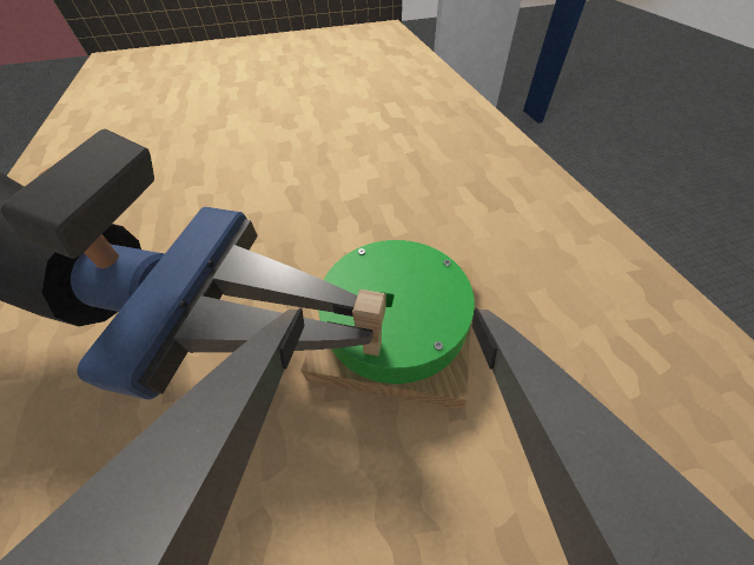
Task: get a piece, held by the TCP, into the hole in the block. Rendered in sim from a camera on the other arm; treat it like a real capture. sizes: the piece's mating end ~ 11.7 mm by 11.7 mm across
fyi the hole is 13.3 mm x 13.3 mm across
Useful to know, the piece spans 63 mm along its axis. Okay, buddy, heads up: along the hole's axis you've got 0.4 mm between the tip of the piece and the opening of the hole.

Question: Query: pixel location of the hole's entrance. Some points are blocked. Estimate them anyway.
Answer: [385, 299]
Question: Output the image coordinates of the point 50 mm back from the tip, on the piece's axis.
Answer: [370, 313]
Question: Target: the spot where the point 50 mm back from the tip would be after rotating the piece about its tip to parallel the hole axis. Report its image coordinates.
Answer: [368, 310]
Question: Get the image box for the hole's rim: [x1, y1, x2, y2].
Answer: [375, 292, 394, 307]
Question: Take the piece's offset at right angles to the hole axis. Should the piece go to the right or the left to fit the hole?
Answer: It should go to the right.
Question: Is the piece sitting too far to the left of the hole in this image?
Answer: Yes
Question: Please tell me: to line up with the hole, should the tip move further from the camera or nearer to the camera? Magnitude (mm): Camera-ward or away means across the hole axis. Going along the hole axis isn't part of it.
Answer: Further, 43.0 mm
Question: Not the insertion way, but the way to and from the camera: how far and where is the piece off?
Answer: 43.0 mm too close to the camera
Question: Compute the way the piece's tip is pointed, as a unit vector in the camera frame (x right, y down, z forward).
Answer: [-0.01, 0.59, 0.81]
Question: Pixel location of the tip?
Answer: [372, 347]
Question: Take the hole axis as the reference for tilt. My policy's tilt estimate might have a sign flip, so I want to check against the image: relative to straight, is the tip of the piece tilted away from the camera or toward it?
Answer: The tip is tilted away from the camera.
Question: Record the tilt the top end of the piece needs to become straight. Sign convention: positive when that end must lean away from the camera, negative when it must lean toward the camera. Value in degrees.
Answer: 2°
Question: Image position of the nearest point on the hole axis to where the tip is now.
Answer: [385, 299]
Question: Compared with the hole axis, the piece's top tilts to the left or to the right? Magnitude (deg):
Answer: Right, 1°
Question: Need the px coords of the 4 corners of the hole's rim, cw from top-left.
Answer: [378, 292], [394, 294], [391, 307], [375, 305]
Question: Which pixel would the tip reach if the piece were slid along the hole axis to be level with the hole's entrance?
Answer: [372, 348]
